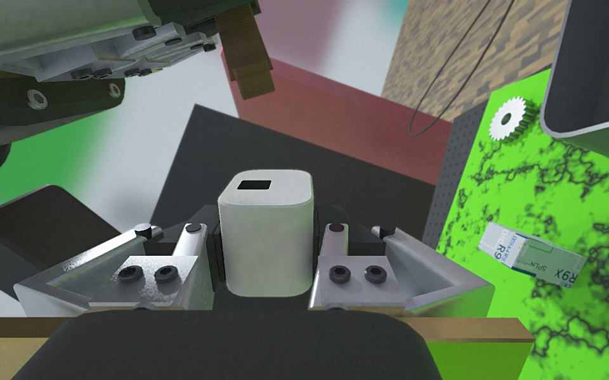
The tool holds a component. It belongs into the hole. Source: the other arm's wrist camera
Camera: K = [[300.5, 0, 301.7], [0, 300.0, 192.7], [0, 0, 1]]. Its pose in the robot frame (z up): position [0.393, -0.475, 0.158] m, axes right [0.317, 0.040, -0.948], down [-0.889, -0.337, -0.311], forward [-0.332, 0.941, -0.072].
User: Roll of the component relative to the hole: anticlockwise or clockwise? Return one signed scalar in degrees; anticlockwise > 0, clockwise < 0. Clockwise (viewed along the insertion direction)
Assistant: 12.6
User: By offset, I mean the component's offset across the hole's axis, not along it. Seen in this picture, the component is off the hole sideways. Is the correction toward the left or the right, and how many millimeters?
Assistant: Toward the left, 2.6 mm
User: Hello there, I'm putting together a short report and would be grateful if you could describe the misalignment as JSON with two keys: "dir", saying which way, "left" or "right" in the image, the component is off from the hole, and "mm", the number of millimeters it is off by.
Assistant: {"dir": "right", "mm": 2.6}
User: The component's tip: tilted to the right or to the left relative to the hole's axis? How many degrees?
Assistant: right, 15.2°
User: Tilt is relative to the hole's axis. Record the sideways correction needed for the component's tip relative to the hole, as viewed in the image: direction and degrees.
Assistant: Left, 15.2°
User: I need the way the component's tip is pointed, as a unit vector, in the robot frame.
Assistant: [-0.83, 0.09, -0.55]
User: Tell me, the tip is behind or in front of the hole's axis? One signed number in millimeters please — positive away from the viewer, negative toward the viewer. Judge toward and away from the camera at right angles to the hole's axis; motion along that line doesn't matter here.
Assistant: 0.5
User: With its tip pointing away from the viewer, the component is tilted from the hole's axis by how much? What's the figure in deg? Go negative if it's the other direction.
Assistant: 2.3
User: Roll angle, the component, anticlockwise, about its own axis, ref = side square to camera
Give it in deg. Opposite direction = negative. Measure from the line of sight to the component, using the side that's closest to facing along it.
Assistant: 3.7
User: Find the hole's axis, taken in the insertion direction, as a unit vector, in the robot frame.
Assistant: [-0.95, 0.00, -0.32]
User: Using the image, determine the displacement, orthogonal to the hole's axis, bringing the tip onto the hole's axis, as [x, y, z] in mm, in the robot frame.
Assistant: [-0.8, -1.0, 2.3]
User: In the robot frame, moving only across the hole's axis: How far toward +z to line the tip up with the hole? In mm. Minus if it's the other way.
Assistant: 2.3
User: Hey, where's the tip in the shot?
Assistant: [258, 95]
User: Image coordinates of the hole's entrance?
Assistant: [254, 184]
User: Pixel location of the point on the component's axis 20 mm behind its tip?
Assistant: [235, 23]
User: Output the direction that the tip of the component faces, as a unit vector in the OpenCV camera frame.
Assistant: [0.26, 0.88, 0.40]
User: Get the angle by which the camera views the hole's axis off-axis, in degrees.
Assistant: 72.2°
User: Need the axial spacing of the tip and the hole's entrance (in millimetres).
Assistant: 28.7 mm
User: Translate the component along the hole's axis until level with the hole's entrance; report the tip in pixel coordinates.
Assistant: [262, 183]
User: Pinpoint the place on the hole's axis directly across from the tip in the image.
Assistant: [249, 95]
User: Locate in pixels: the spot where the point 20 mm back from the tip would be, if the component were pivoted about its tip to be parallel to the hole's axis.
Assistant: [254, 21]
